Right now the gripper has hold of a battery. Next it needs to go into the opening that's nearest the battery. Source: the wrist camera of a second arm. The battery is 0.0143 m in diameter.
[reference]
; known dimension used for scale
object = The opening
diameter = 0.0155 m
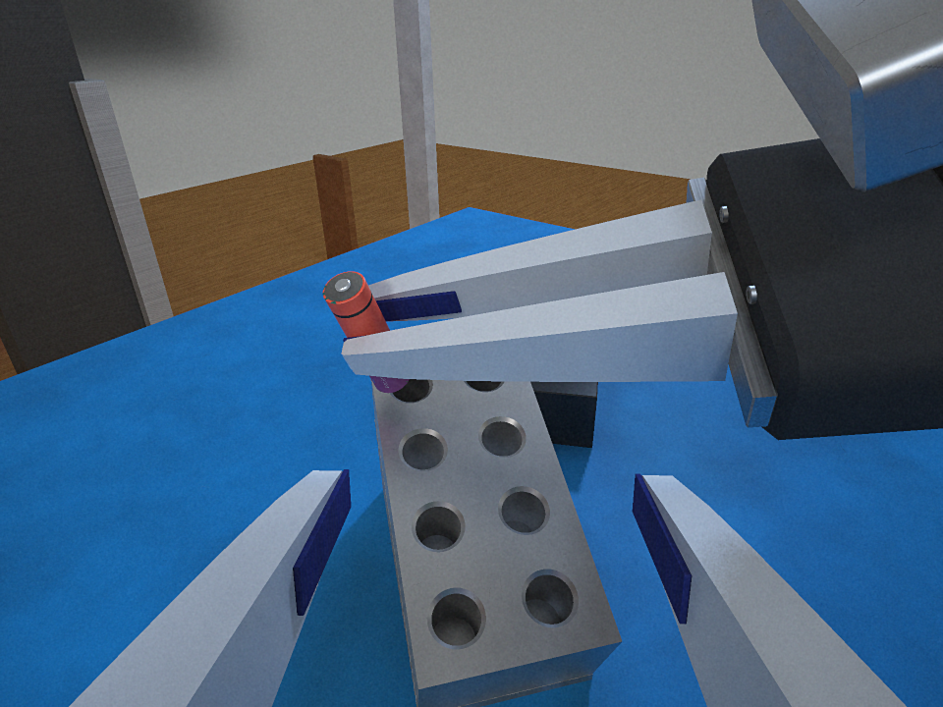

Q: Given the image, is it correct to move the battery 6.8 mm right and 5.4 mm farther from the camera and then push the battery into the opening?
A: Not yet. Tilt the battery's rear end 16° right, pivoting on its tip. Then make that move, and slide it straight in.
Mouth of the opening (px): (410, 384)
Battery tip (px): (392, 378)
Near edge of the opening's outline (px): (411, 400)
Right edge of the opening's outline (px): (429, 383)
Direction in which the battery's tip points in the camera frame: [0.21, 0.61, 0.76]
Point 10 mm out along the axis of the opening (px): (409, 369)
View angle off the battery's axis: 41°
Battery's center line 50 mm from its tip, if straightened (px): (386, 282)
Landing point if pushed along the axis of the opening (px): (393, 396)
